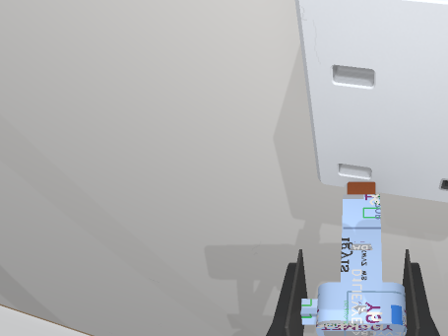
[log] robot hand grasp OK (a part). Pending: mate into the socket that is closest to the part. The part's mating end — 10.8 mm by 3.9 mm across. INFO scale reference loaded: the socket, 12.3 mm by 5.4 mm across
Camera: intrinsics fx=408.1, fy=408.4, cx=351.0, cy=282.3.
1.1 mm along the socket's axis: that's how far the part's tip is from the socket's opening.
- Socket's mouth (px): (354, 171)
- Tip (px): (361, 185)
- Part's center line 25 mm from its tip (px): (361, 239)
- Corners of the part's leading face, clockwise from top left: (348, 181), (374, 181), (374, 188), (348, 188)
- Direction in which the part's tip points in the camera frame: [0.01, -0.88, 0.47]
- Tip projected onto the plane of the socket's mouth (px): (361, 183)
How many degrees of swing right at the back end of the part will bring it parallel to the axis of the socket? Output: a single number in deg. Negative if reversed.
-10.7
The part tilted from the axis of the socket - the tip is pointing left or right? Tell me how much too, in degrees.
Left, 10.7 degrees
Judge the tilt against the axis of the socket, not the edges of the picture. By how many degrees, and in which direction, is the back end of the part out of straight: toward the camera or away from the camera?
2.0°, toward the camera
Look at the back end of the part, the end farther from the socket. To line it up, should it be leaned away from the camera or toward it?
Away
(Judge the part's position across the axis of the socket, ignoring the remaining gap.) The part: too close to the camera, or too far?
Too far
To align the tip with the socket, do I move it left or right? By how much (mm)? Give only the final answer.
Left, 3.9 mm
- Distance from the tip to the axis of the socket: 6.4 mm
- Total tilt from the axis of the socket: 10.9 degrees
